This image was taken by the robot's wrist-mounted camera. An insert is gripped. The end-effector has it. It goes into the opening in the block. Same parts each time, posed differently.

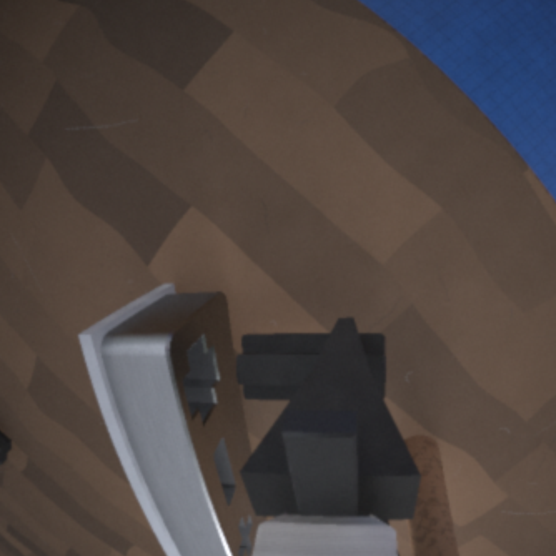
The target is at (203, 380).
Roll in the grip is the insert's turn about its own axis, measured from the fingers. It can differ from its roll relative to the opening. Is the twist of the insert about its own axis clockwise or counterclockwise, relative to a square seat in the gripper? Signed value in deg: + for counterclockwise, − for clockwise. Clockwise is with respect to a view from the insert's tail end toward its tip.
-28.0

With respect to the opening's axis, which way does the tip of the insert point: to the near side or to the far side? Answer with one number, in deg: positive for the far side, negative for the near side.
0.0

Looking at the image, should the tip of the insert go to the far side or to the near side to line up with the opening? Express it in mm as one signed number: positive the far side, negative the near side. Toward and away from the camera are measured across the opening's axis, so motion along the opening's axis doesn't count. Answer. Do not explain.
-14
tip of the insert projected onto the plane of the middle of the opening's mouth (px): (216, 365)
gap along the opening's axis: 13 mm

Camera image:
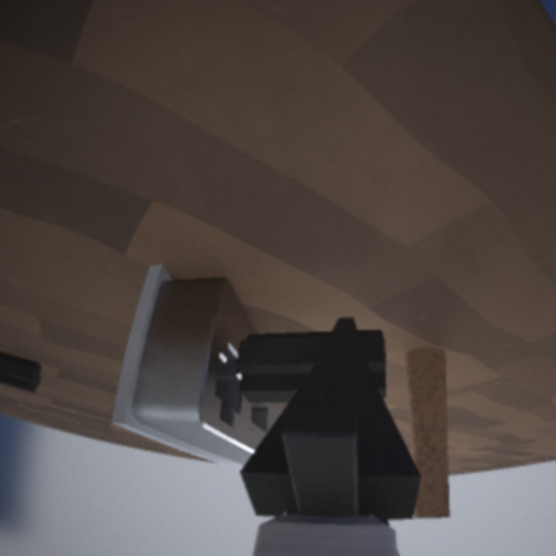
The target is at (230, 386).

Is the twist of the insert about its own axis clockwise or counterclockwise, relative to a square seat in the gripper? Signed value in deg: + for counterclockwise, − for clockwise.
+27.4

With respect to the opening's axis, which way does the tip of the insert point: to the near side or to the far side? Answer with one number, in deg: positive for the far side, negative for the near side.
+0.7

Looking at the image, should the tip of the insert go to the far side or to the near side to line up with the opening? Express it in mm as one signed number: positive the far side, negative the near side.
-3
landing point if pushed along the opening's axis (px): (233, 368)
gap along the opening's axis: 6 mm

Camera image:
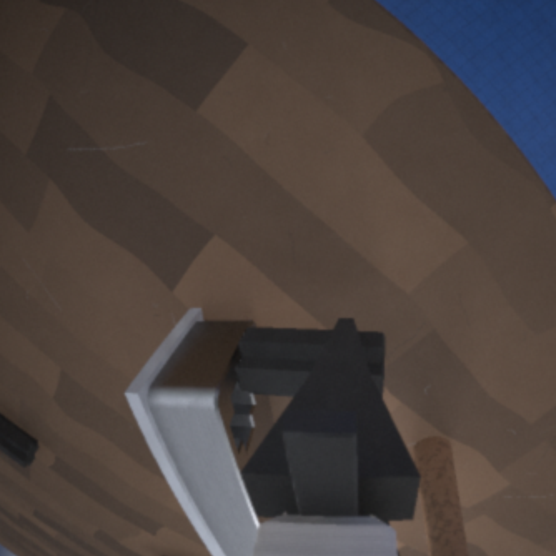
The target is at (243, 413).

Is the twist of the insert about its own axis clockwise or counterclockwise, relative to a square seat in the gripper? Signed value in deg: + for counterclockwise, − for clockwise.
0.0

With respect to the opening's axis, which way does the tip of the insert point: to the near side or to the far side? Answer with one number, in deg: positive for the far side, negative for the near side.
+2.0
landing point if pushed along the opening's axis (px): (243, 360)
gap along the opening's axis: 1 mm

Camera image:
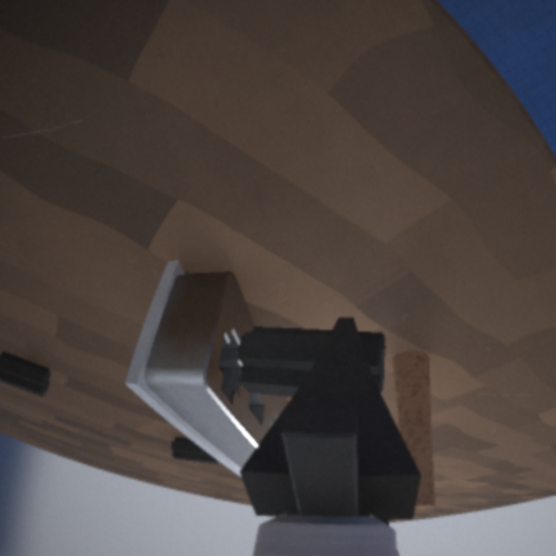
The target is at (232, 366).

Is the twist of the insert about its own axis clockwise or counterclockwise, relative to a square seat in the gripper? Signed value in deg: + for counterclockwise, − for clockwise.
+28.7

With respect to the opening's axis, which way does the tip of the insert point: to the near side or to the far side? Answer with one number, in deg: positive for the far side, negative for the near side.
+7.1
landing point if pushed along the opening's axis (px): (223, 359)
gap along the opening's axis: 12 mm

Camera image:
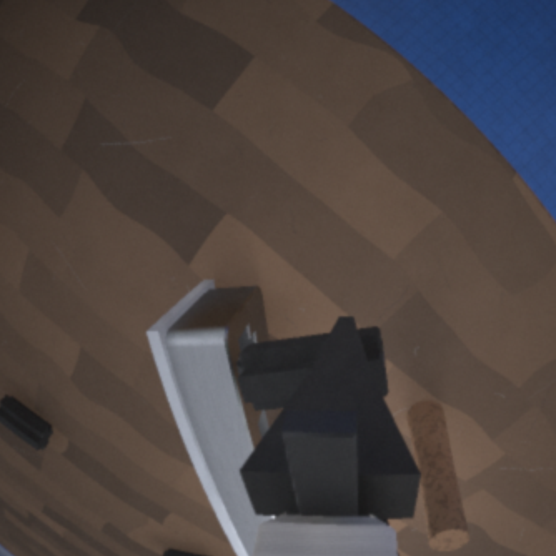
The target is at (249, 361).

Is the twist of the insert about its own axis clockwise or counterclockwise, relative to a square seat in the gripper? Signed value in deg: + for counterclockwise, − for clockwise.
-13.6

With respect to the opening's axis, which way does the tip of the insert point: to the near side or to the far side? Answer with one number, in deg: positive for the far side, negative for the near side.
+4.2
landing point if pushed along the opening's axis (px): (236, 377)
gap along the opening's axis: 6 mm
